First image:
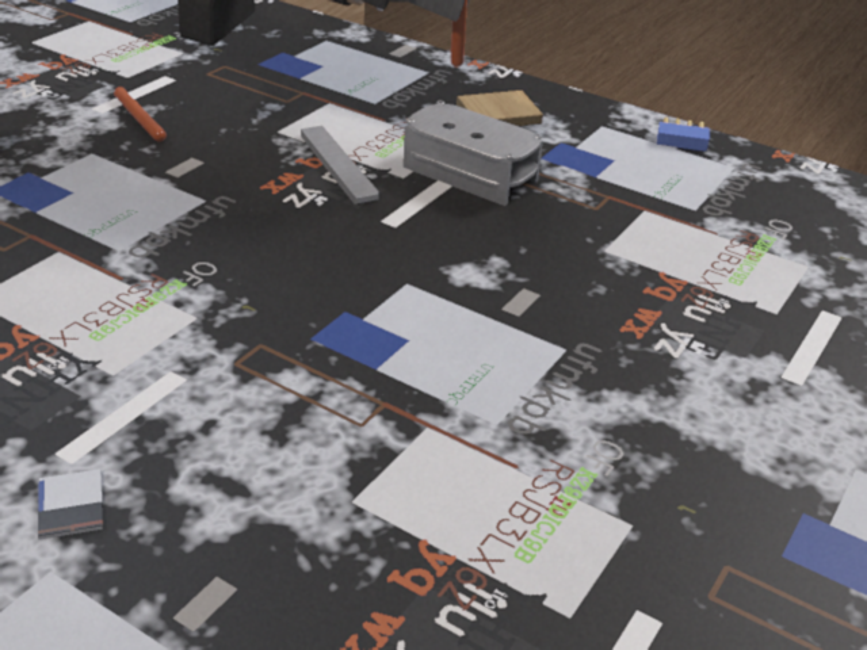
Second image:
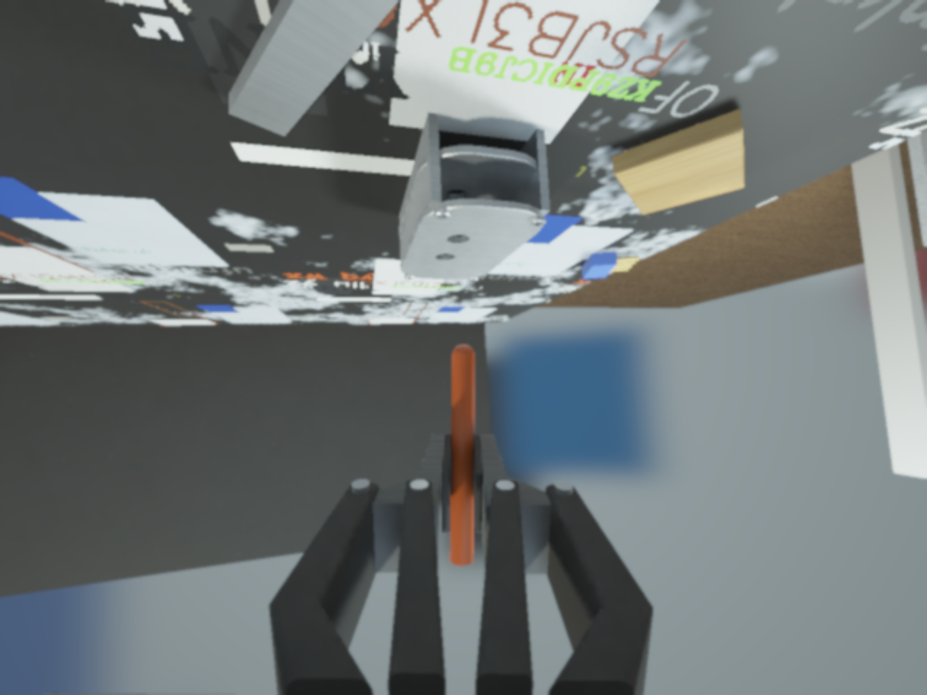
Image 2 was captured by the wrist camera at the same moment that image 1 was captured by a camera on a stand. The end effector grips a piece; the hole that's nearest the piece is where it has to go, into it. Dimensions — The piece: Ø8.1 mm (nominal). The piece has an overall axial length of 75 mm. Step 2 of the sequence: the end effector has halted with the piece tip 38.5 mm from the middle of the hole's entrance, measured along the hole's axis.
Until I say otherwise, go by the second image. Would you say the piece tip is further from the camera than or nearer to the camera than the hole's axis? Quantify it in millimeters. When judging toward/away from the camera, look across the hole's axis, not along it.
Further, 3 mm
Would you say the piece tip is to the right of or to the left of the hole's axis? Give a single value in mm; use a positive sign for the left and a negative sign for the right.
0
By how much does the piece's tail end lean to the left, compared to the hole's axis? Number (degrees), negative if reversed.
3
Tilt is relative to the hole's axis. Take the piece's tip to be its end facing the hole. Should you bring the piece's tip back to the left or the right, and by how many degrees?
The left, 3°
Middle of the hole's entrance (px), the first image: (448, 125)
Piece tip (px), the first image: (456, 66)
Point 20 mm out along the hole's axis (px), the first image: (450, 95)
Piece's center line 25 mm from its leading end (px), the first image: (458, 26)
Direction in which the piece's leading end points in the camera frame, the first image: [-0.03, 0.77, 0.64]
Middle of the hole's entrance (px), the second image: (458, 239)
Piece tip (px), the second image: (463, 344)
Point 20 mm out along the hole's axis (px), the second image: (460, 293)
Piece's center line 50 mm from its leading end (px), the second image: (462, 486)
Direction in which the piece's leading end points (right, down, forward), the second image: [0.01, -1.00, 0.08]
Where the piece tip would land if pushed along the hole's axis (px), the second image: (458, 241)
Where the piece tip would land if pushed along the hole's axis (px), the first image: (453, 126)
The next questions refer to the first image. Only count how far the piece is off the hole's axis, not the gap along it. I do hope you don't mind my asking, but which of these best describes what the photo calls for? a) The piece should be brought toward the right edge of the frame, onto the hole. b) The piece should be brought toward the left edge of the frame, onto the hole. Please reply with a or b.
b
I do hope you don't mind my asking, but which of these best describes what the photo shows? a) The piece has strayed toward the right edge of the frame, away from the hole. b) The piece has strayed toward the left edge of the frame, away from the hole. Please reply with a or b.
a
